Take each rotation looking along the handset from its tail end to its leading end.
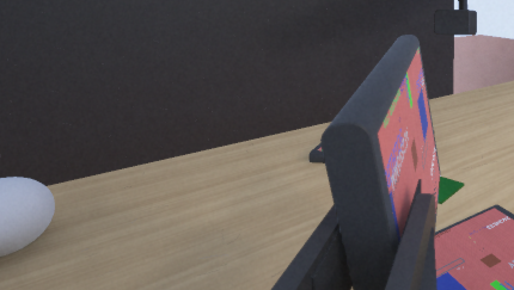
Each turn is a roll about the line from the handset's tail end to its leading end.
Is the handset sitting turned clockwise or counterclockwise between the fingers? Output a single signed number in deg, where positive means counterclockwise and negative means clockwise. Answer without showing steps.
8.5
